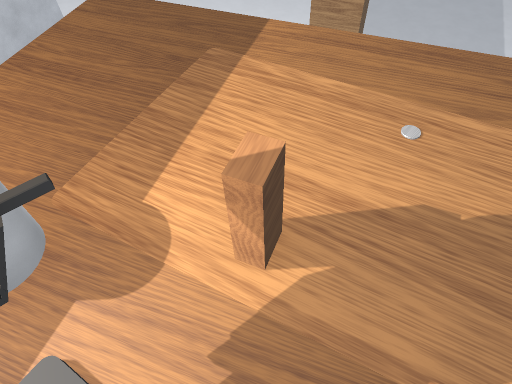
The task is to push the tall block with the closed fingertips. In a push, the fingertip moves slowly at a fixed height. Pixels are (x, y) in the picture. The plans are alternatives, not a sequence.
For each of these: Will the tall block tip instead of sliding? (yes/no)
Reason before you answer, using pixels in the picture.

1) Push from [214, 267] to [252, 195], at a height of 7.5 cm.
Center of mass: [257, 207]
The push is 7.5 cm up, and the edge of the base is 1.9 cm past the center of mass.
Tipping takes table friction over about 0.3, and most tables have more.
Answer: yes

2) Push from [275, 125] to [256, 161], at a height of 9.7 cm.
Center of mass: [257, 207]
The push is 9.7 cm up, and the edge of the base is 1.9 cm past the center of mass.
Tipping takes table friction over about 0.2, and most tables have more.
Answer: yes
